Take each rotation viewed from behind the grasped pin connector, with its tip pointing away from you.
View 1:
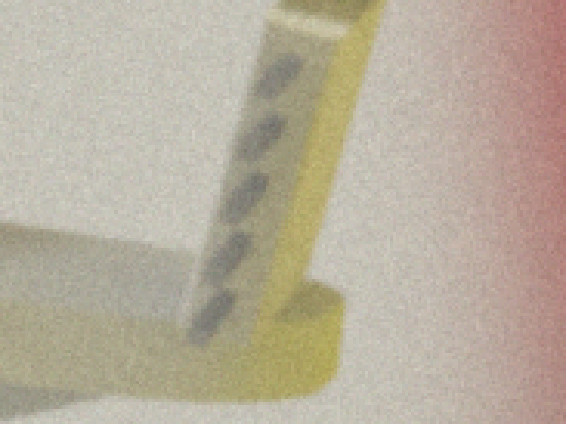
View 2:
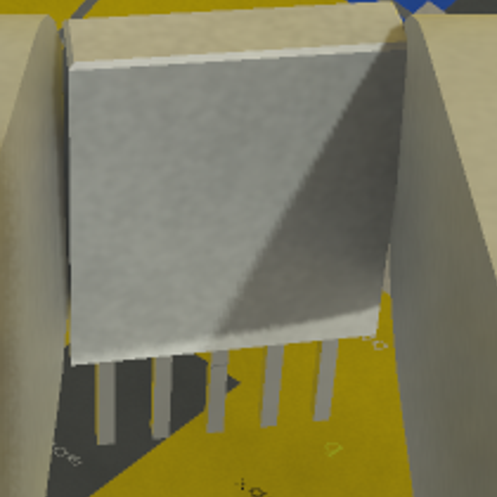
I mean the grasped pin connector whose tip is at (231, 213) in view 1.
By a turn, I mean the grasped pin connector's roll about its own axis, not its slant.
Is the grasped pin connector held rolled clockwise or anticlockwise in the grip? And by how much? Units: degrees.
10° anticlockwise
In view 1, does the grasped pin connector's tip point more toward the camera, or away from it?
Toward
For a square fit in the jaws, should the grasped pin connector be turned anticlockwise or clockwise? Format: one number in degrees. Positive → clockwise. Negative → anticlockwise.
10
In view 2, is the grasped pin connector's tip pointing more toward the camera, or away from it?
Away
